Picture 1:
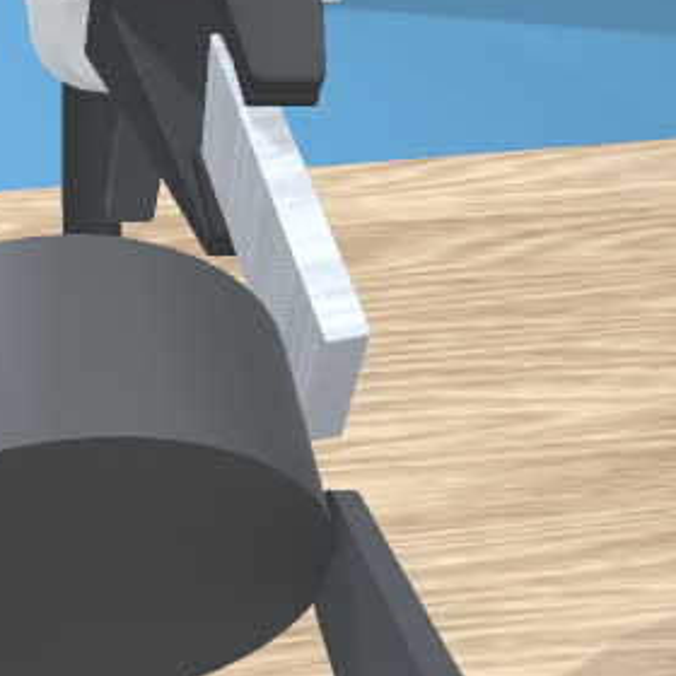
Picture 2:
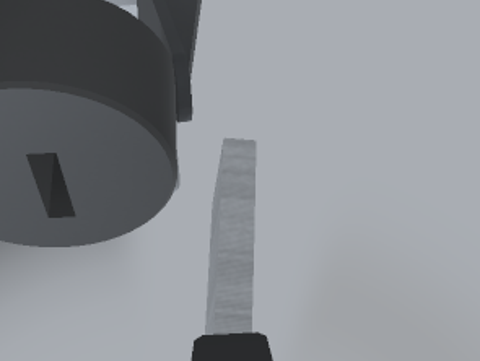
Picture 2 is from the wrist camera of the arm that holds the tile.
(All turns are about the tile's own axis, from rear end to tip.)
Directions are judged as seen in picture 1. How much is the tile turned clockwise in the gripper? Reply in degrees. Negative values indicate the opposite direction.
-7.4
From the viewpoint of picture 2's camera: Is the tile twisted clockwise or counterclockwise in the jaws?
clockwise
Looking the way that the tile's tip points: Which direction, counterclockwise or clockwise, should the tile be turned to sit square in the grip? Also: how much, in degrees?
counterclockwise, 7.4°
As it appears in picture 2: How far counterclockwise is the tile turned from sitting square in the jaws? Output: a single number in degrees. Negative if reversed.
-7.4
